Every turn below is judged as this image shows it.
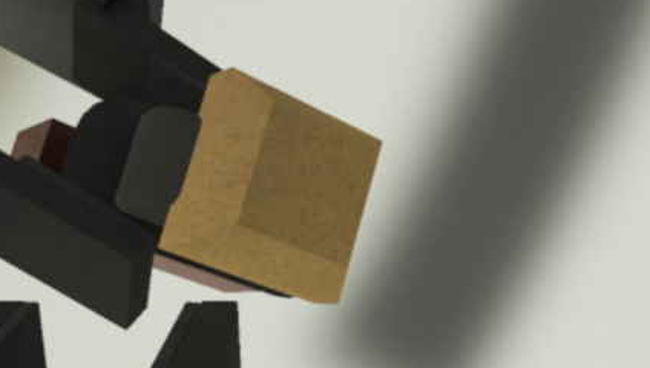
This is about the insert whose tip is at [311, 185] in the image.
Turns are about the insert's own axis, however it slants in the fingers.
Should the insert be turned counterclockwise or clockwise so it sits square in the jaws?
Clockwise

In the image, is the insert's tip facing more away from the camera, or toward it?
Toward
